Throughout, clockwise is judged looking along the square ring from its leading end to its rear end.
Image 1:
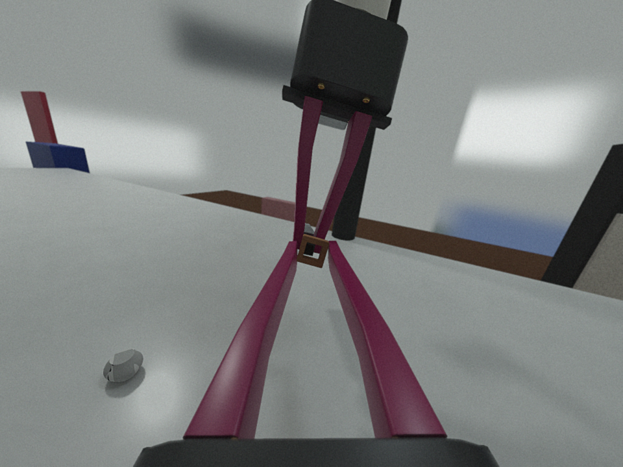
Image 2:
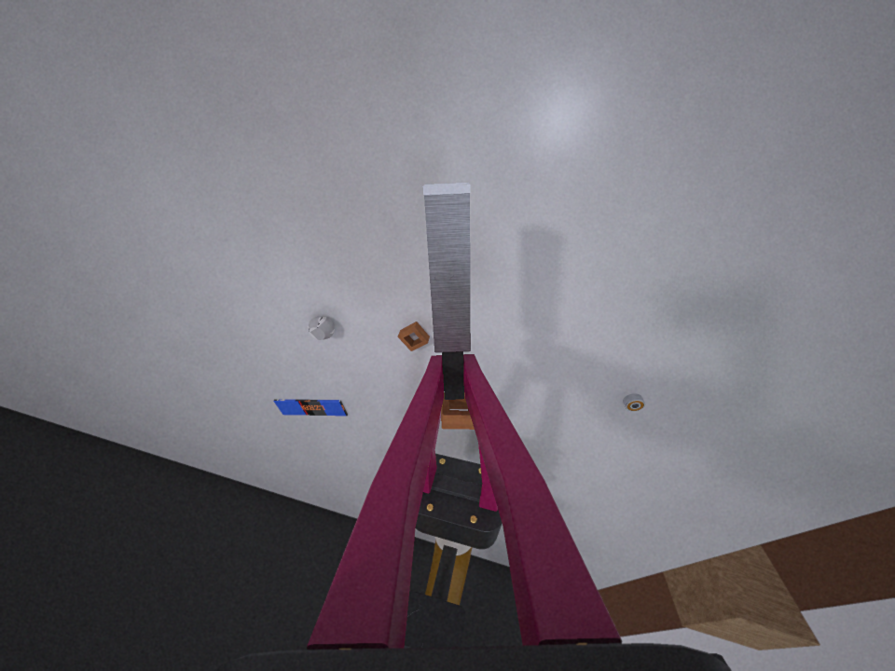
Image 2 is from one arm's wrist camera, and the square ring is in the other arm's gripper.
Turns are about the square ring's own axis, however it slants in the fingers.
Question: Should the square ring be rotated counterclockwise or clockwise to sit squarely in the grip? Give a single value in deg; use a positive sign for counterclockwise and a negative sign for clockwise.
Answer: -16
